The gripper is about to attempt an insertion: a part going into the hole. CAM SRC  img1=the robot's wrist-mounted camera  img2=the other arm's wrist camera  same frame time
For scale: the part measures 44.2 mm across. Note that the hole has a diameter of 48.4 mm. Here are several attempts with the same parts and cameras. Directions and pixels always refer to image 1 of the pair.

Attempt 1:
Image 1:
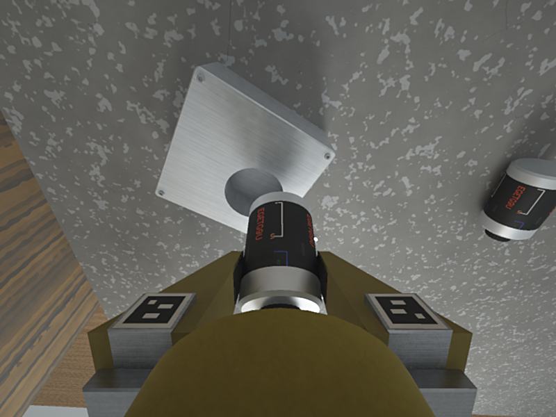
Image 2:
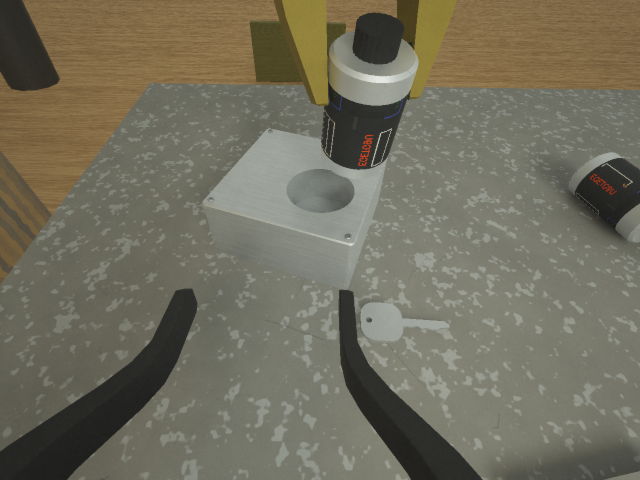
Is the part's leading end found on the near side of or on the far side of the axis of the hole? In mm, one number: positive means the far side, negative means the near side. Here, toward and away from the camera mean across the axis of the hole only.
-3.4
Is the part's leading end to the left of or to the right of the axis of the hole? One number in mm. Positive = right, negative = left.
21.4
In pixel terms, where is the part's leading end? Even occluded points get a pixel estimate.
(280, 211)
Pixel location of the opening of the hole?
(254, 194)
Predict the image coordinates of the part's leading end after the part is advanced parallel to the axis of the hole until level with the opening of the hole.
(280, 193)
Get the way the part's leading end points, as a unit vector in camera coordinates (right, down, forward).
[0.00, -0.73, 0.68]

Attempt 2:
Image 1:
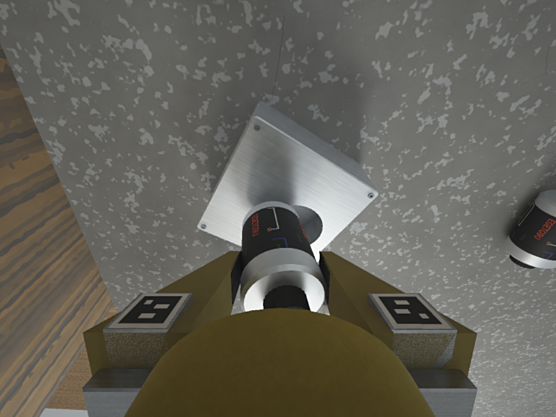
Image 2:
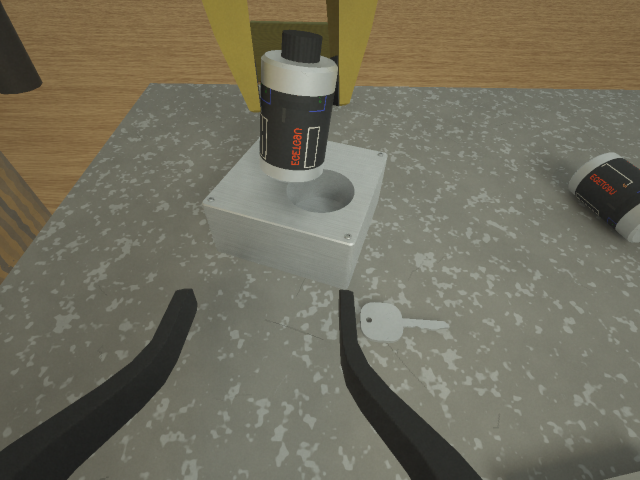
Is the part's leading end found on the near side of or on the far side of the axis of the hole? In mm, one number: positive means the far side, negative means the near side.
-12.9
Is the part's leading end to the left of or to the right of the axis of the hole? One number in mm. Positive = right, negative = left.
-18.3
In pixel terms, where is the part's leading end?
(271, 225)
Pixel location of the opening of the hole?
(294, 228)
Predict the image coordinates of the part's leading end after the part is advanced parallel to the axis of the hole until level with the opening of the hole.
(271, 216)
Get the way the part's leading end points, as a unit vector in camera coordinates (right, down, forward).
[-0.14, -0.46, 0.88]

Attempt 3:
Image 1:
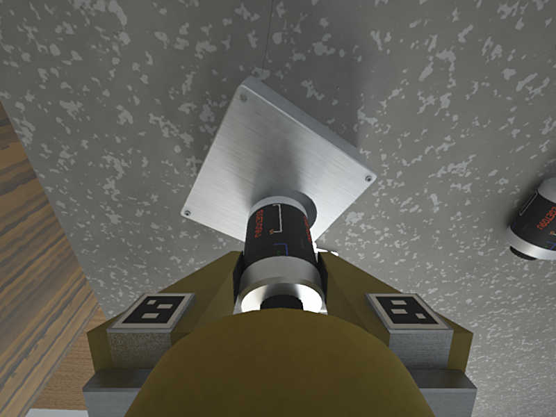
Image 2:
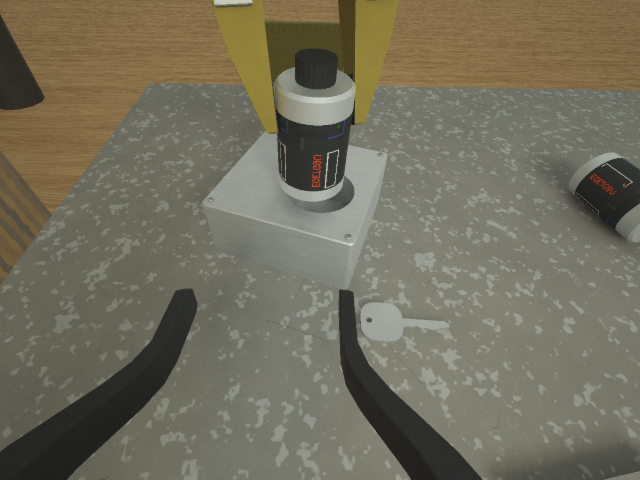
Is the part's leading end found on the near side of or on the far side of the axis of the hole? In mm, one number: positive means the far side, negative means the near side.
-1.9
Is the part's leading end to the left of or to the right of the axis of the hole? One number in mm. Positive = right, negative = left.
-6.5
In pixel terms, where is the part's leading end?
(277, 218)
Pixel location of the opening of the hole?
(286, 215)
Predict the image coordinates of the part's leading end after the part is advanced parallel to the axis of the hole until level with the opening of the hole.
(277, 214)
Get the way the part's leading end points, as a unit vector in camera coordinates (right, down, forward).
[-0.04, -0.60, 0.80]
